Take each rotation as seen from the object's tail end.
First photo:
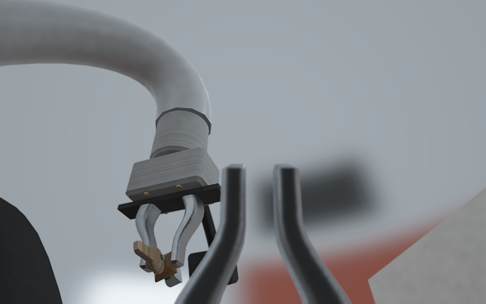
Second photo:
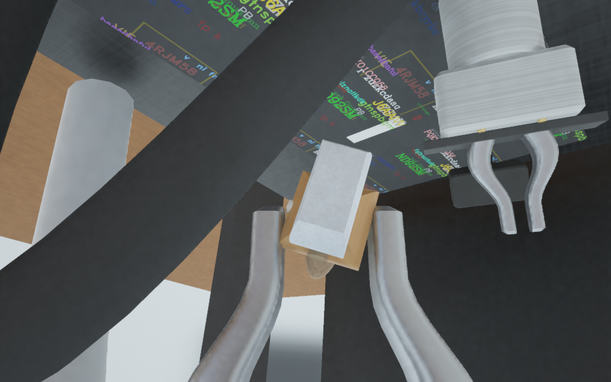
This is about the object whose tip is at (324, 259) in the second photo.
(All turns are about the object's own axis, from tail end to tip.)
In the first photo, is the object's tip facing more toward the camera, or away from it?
Toward

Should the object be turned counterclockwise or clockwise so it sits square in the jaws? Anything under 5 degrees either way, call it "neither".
Counterclockwise
